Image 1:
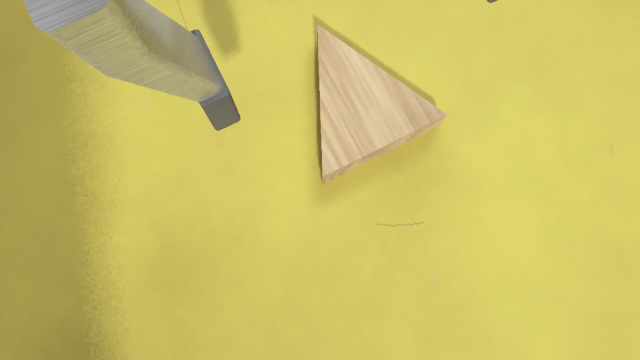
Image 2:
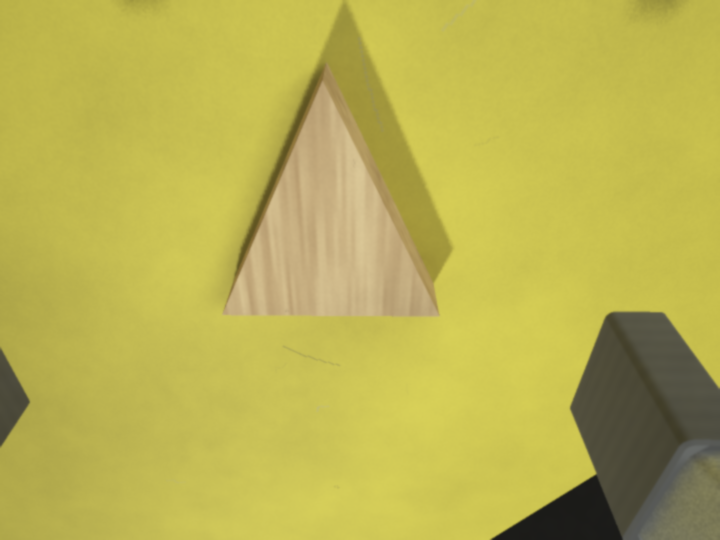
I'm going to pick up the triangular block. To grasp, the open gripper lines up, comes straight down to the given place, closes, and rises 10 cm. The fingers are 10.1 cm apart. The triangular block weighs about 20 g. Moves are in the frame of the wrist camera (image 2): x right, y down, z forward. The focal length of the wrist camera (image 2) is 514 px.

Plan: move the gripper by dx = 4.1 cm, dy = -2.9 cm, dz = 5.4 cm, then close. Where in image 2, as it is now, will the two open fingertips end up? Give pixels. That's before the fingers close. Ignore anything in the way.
(286, 220) and (646, 226)

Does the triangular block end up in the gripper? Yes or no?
No
